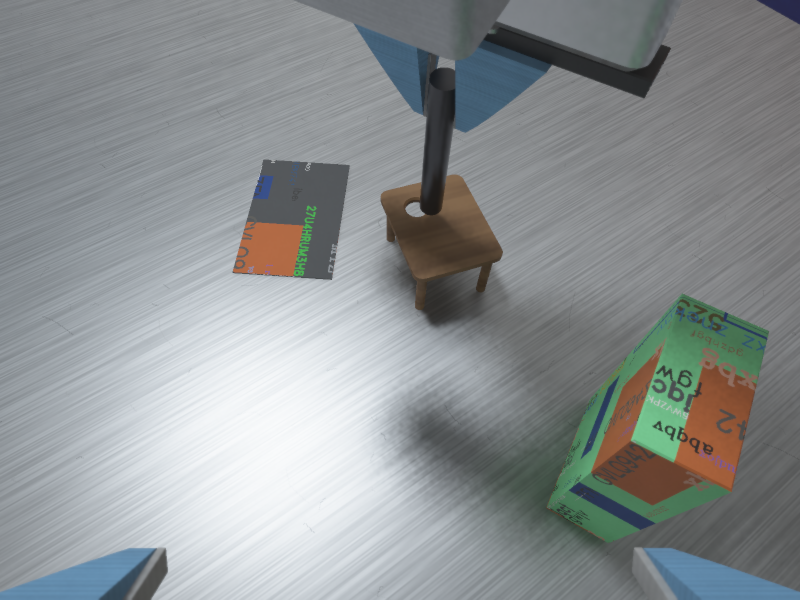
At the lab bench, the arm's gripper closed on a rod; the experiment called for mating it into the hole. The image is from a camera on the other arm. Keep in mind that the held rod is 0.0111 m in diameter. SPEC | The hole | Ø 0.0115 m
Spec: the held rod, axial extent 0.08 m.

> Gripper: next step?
Swing the rod's top 8.0° farther from the camera, pivoting on its leading end. Move the rod 7.0 mm left and 7.1 mm farther from the camera. Then slide it straight in.
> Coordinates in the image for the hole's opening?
(416, 206)
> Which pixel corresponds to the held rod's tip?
(430, 205)
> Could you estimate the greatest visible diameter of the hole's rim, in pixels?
22 px
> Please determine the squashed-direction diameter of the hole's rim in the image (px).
17 px
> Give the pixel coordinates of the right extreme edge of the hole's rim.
(427, 207)
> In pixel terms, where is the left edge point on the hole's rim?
(405, 205)
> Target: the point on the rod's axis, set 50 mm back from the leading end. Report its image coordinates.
(438, 136)
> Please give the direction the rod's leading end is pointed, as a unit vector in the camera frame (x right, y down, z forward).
[-0.01, 0.40, 0.92]
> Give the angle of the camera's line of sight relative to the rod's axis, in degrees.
33.8°
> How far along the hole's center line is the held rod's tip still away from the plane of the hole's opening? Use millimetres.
9.9 mm
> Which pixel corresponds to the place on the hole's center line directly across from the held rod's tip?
(417, 193)
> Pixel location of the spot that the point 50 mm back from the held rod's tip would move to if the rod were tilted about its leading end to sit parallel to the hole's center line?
(439, 123)
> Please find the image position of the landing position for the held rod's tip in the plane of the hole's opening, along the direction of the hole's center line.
(429, 218)
